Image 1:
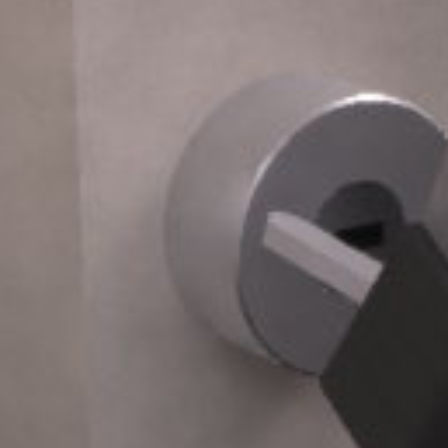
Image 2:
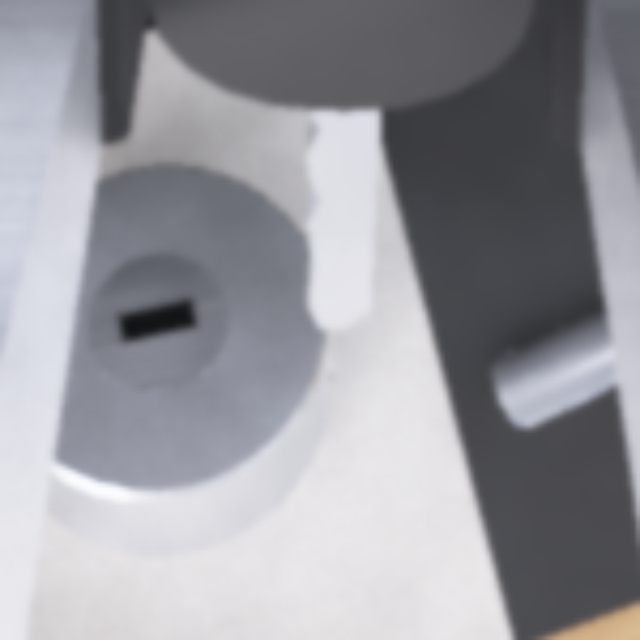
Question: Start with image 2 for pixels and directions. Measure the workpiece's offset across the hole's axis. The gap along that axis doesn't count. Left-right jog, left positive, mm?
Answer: 14.7 mm

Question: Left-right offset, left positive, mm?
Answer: -14.7 mm

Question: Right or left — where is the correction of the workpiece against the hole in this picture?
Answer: Left

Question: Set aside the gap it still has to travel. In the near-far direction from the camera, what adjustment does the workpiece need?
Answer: Move it farther from the camera.

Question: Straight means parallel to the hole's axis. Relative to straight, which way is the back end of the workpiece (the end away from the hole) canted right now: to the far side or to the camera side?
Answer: Far side

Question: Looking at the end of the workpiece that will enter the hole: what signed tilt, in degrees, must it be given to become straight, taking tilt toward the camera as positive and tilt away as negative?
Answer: -5°

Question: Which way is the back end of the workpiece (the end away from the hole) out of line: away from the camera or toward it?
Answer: Away from the camera

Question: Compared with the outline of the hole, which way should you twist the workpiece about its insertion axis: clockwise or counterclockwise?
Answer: Twist it counterclockwise.

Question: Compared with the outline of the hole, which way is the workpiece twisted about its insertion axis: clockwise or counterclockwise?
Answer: It's twisted clockwise.

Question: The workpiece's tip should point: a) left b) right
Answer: b

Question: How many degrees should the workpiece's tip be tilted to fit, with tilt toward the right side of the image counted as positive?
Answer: 2°
